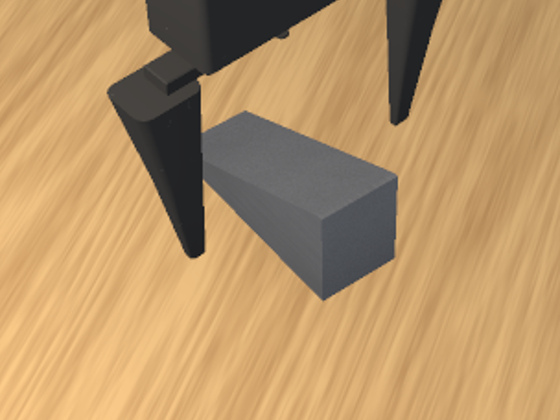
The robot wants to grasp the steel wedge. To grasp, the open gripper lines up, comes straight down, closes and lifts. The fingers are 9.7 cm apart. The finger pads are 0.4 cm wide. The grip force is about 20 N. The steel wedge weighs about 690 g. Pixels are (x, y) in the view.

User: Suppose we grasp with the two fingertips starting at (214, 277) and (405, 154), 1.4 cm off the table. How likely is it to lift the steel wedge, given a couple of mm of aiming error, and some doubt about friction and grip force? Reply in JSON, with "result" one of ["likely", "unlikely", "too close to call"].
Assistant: {"result": "likely"}
